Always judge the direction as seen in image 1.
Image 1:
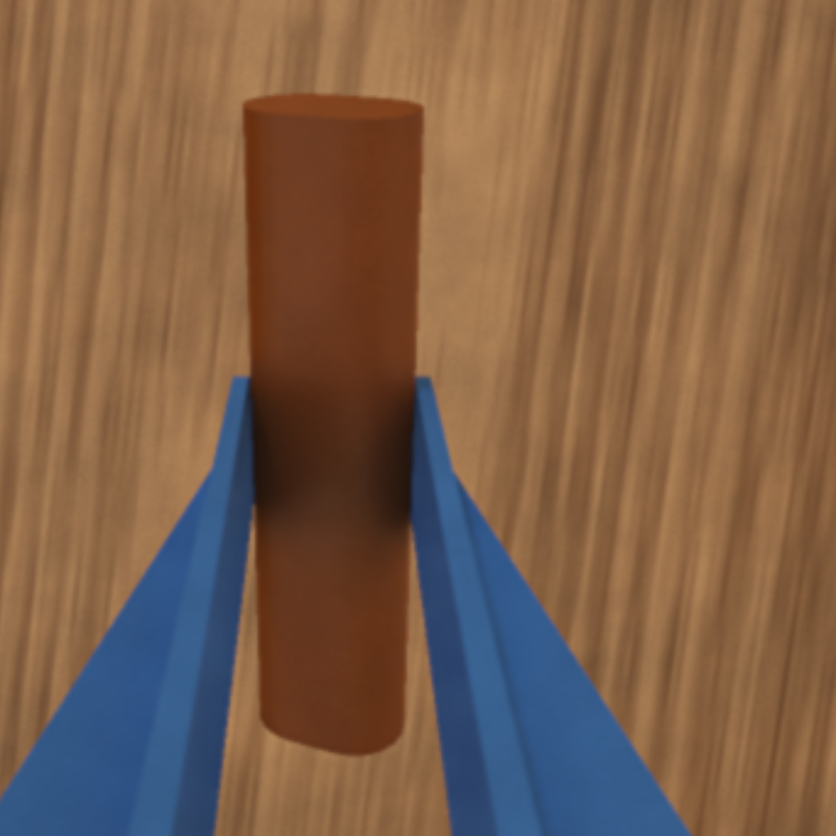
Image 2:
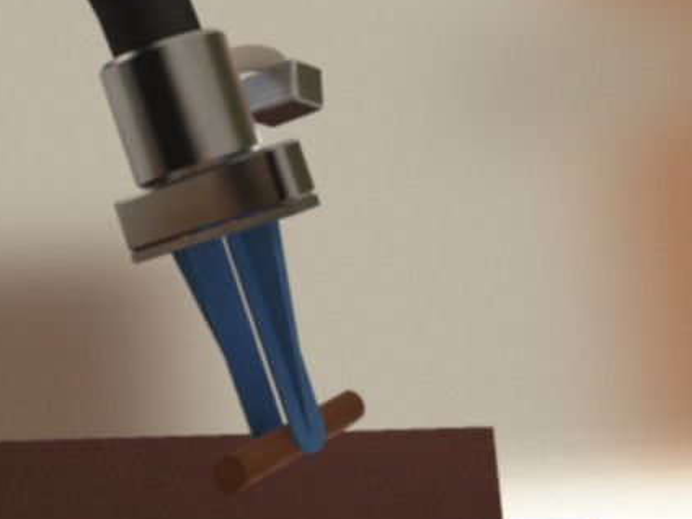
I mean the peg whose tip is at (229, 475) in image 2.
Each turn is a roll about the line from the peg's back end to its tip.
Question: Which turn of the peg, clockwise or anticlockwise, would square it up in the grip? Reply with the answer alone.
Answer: anticlockwise
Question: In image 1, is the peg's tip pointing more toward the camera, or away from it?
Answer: away
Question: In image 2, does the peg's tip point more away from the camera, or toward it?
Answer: toward
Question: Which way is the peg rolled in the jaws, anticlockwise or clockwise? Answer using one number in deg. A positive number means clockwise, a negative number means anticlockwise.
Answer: 22.2
